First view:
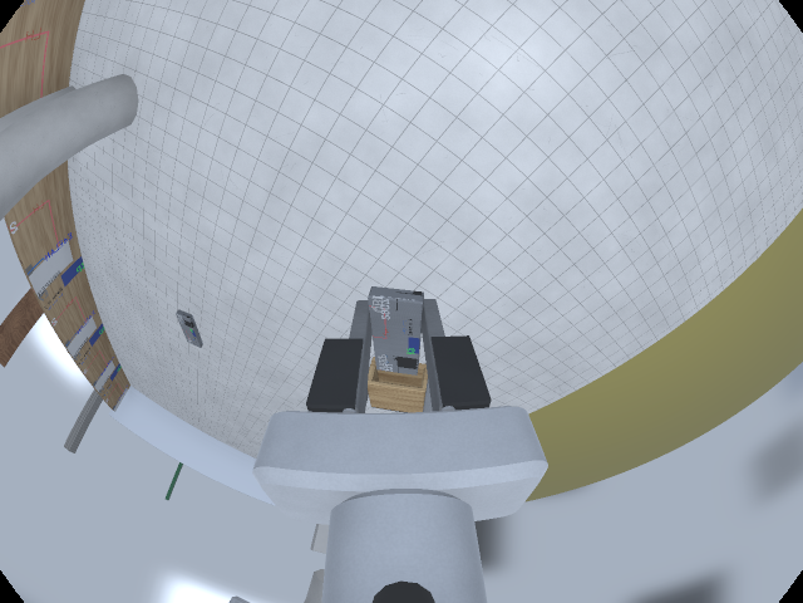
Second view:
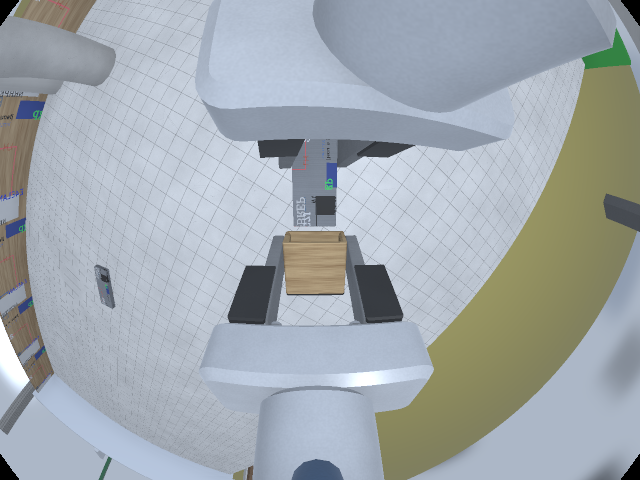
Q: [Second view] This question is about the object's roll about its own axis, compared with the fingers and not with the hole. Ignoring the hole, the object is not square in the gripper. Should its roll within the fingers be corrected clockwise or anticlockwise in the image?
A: Anticlockwise

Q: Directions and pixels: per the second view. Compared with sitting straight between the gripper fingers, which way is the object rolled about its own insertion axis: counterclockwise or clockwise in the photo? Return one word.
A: clockwise
